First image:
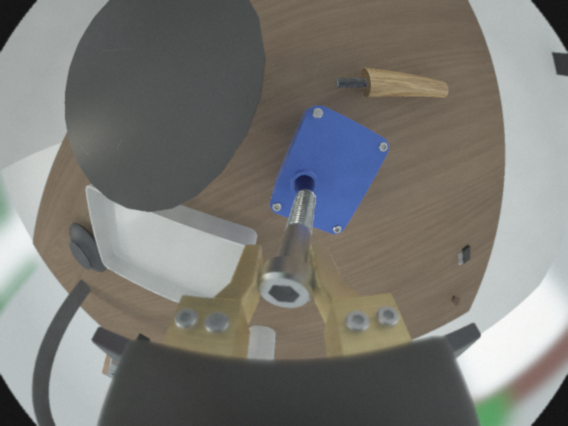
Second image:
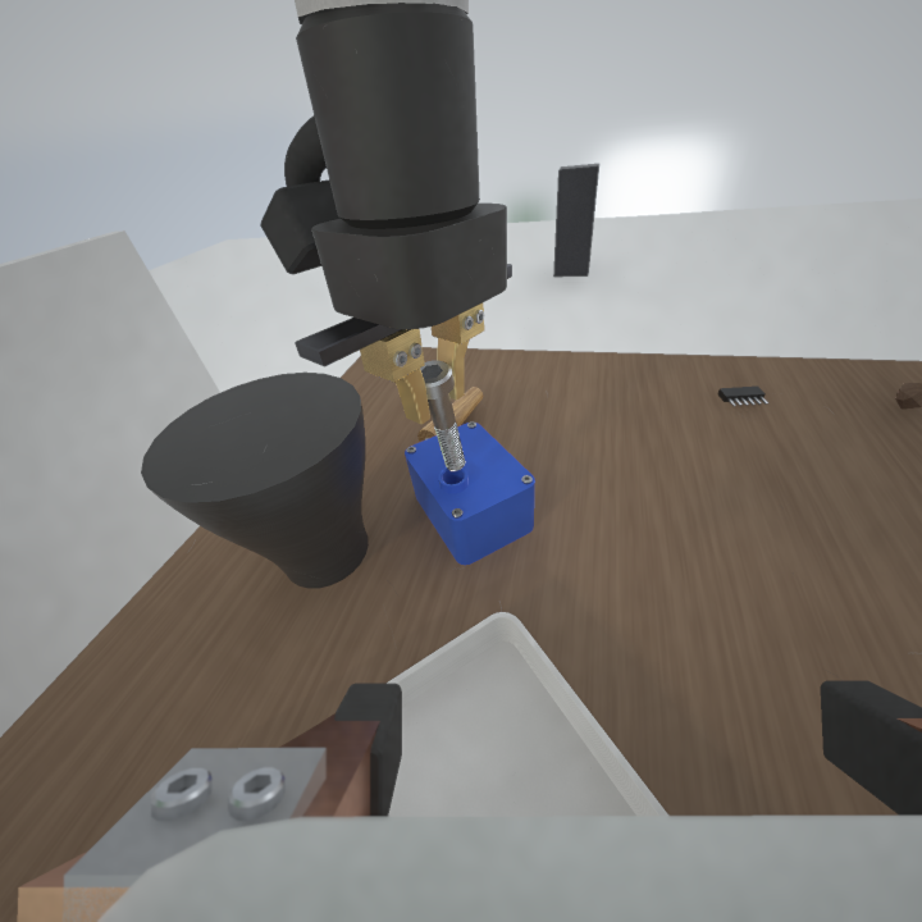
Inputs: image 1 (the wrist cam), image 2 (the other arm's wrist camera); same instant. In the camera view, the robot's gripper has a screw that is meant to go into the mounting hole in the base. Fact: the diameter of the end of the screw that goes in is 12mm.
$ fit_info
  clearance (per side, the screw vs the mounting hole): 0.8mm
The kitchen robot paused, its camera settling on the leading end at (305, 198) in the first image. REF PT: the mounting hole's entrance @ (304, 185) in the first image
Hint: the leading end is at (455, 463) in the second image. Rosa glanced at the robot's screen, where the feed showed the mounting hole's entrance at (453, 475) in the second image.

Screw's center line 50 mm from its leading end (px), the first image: (292, 259)
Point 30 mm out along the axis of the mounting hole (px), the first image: (307, 207)
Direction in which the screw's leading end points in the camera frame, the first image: [0.19, -0.52, 0.83]
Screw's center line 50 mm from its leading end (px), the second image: (438, 398)
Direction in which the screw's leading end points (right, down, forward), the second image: [0.15, 0.63, 0.76]
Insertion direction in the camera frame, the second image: [0.11, 0.74, 0.66]
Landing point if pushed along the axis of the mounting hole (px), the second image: (457, 477)
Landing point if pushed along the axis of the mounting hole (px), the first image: (304, 190)
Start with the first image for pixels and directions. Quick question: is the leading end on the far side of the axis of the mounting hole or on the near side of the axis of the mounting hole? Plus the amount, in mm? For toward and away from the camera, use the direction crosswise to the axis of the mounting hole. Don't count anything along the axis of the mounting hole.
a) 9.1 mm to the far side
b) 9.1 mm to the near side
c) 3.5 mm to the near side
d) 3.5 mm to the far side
d
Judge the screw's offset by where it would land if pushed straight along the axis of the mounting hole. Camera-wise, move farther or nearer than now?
Nearer
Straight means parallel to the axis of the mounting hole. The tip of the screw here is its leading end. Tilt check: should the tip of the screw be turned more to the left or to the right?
left
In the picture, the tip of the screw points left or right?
right
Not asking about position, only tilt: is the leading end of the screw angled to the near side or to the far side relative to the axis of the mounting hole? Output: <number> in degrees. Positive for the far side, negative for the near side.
-2
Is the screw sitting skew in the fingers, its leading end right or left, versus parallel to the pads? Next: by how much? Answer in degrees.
Right, 11°
